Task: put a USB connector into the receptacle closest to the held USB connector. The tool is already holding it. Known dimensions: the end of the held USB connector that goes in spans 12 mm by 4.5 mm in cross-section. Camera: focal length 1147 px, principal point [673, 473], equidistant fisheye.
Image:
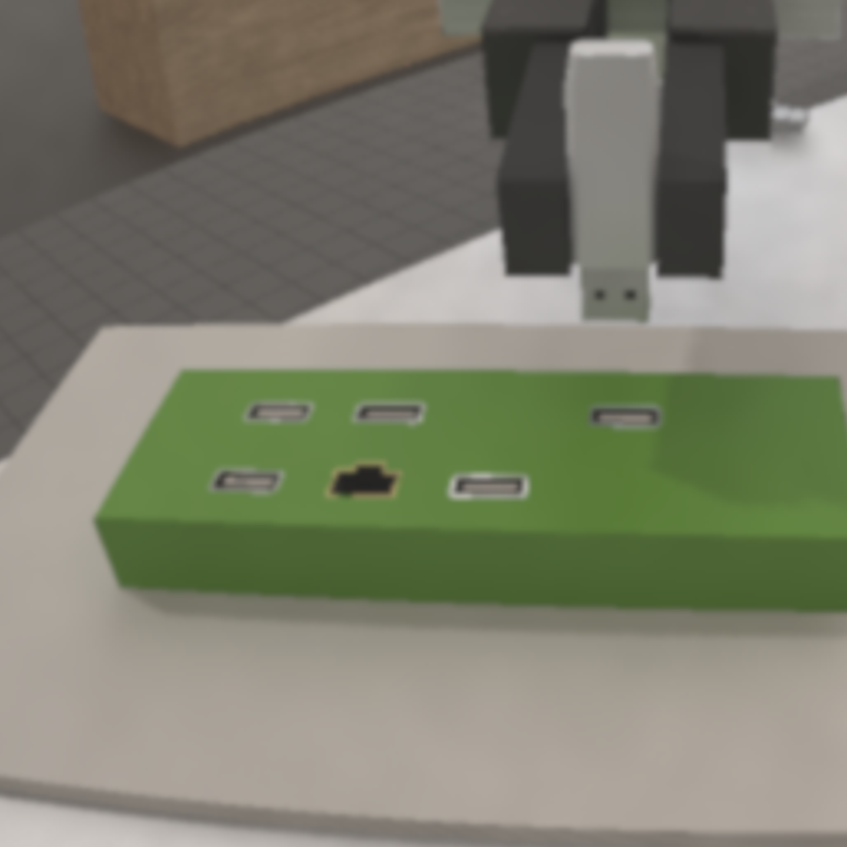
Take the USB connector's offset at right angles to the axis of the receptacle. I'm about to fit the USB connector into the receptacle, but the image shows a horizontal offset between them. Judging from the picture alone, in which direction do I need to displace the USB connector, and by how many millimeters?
Right, 1 mm.
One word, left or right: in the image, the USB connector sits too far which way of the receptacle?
left
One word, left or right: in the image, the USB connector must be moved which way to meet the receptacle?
right
